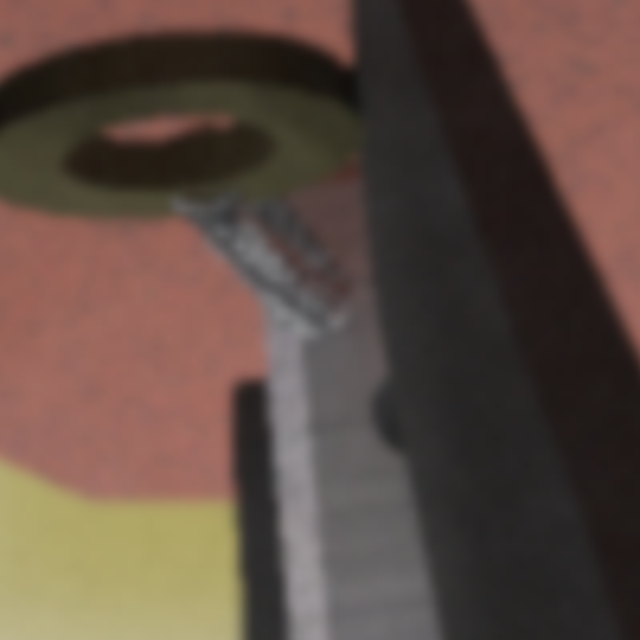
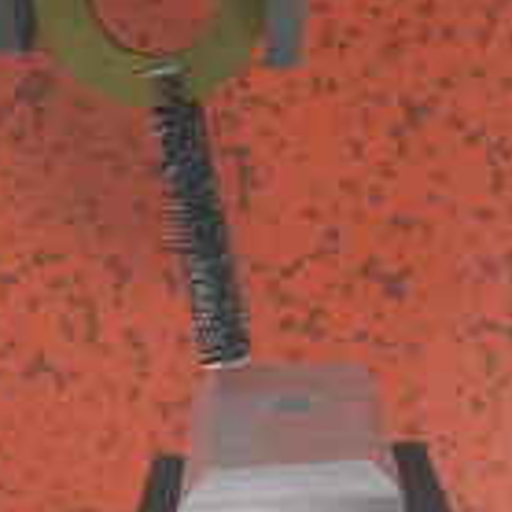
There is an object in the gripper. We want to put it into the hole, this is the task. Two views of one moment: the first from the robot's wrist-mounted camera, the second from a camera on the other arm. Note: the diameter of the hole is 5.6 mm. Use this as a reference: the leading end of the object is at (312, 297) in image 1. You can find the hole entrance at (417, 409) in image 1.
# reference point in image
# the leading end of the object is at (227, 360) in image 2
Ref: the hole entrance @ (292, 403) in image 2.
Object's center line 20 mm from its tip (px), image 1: (231, 202)
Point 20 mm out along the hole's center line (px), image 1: (398, 314)
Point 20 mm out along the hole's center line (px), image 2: (280, 171)
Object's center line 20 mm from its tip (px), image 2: (182, 141)
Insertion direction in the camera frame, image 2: [0.04, 0.99, 0.15]
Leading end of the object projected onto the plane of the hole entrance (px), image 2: (229, 387)
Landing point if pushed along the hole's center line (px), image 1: (316, 308)
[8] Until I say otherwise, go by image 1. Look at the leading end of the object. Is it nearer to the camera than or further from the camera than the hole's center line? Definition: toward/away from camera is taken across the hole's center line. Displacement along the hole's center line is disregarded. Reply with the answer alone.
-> Further
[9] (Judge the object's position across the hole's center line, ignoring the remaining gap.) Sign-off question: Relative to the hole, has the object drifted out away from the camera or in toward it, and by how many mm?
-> Out away from the camera, 7.5 mm
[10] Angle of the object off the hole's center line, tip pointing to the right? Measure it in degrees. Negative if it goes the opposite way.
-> 8.1
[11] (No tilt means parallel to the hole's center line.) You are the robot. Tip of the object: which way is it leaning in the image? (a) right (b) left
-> a
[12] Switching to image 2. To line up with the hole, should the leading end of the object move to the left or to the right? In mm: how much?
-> Right, 5.4 mm
